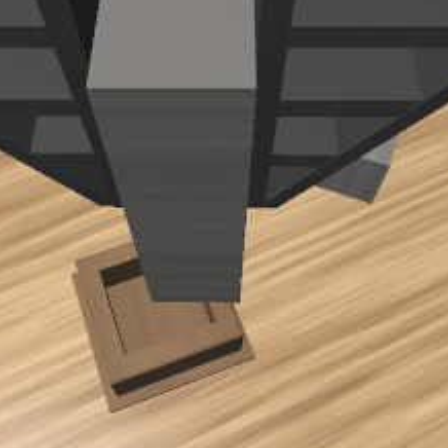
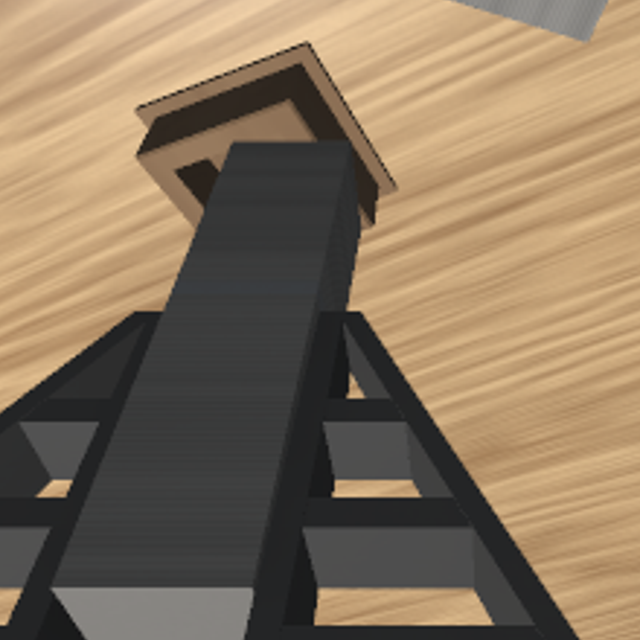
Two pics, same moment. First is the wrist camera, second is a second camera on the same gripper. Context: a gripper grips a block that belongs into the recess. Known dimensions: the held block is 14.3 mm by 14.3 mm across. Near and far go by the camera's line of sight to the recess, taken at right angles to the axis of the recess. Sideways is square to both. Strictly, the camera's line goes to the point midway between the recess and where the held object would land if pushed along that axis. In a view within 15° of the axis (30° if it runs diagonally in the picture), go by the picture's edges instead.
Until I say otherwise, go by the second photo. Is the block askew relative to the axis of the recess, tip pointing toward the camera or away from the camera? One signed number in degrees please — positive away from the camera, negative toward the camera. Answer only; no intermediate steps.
-1
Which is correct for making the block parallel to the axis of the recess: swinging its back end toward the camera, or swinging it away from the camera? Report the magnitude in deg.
1° toward
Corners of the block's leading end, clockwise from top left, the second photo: (232,140), (350,140), (361,227), (253,227)
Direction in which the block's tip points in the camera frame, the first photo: [0.02, 0.49, 0.87]
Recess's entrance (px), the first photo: (156,295)
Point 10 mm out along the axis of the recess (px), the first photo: (151,273)
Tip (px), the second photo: (299,186)
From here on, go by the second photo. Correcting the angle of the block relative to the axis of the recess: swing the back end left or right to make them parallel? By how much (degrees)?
1° right
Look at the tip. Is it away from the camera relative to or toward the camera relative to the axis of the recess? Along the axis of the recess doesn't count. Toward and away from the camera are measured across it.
Toward
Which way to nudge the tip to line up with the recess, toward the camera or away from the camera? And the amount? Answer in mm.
6.8 mm away
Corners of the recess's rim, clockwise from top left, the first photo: (98,270), (184,241), (216,322), (125,355)
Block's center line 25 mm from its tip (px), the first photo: (190,186)
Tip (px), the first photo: (197,261)
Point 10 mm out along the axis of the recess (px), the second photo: (242,246)
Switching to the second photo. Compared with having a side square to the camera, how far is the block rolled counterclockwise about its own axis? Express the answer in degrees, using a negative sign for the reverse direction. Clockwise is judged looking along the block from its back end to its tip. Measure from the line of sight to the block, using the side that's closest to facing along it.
20
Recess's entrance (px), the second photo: (258,195)
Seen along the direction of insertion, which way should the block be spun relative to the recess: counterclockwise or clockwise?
It should be spun counterclockwise.
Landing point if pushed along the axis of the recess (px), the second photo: (304,166)
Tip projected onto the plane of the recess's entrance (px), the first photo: (197,270)
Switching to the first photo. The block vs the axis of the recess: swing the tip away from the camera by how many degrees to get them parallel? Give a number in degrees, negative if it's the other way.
0
